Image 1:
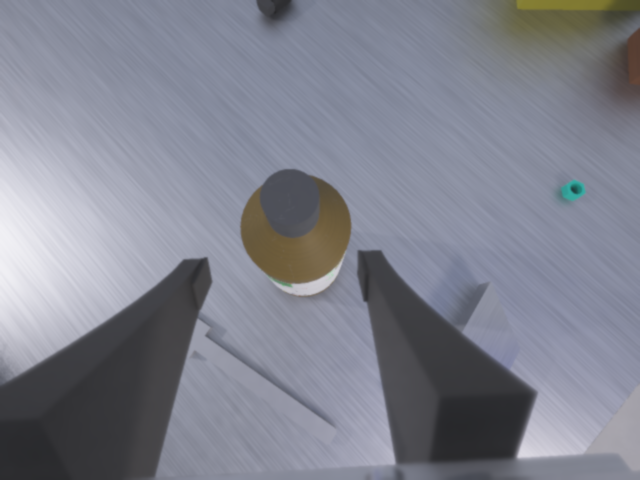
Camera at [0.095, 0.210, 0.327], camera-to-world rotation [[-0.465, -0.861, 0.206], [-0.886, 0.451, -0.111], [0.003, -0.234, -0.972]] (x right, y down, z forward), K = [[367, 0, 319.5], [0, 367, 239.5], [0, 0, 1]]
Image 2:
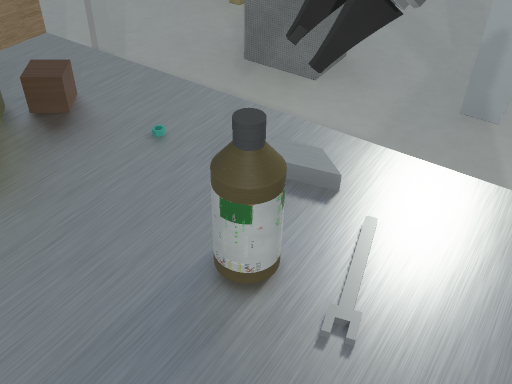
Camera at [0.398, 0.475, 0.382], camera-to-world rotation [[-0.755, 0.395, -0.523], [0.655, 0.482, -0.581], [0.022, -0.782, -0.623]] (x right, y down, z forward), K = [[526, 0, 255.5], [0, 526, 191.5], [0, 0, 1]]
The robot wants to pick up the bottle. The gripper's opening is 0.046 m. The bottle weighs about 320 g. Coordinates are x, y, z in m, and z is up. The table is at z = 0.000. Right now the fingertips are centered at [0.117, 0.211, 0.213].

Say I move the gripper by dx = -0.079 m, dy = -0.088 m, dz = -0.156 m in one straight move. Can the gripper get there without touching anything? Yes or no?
Yes

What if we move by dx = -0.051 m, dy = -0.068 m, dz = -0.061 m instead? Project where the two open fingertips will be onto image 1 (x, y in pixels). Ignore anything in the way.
[426, 319] and [523, 314]

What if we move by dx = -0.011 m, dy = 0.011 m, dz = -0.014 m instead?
[207, 319] and [341, 313]

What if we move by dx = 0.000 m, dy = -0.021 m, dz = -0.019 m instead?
[277, 251] and [401, 245]

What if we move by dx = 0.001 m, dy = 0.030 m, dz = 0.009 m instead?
[101, 310] and [266, 302]
